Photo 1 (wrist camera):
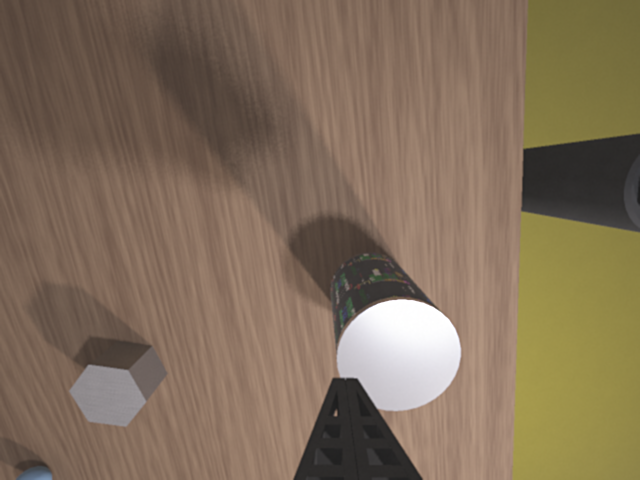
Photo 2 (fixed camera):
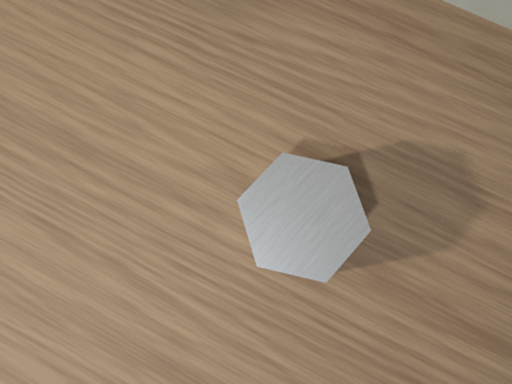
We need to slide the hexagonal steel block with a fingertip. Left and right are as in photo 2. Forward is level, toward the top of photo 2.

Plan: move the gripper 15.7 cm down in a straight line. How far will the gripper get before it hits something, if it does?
About 10.8 cm
